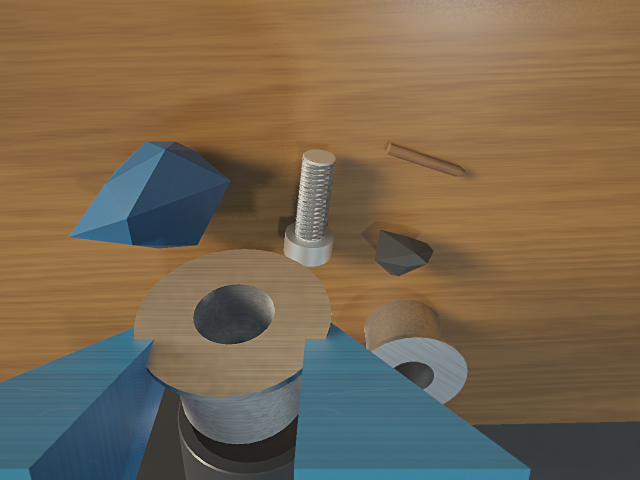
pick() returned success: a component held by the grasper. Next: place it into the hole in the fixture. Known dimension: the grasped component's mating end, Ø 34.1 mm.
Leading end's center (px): (245, 385)
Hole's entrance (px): (252, 407)
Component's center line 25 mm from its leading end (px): (235, 324)
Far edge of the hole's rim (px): (250, 361)
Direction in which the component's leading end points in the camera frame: [0.00, 0.77, 0.64]
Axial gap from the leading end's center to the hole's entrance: 12.0 mm
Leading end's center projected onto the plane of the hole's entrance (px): (246, 413)
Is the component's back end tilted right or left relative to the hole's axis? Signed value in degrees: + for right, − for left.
-4
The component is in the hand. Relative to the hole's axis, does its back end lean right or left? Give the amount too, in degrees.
Left, 4°
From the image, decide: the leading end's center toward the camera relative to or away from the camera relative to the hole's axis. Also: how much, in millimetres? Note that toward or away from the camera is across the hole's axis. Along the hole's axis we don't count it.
Toward, 2.0 mm
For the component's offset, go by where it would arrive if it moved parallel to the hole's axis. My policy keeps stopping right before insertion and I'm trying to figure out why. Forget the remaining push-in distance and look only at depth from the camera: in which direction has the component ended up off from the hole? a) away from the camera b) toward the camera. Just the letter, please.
b
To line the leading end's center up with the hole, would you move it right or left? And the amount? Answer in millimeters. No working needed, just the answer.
Right, 1.8 mm
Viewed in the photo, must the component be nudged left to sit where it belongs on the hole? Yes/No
No
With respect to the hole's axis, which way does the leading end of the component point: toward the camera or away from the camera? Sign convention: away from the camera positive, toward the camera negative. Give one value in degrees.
5
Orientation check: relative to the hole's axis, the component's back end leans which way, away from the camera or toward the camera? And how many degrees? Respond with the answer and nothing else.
Toward, 5°
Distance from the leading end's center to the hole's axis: 2.7 mm
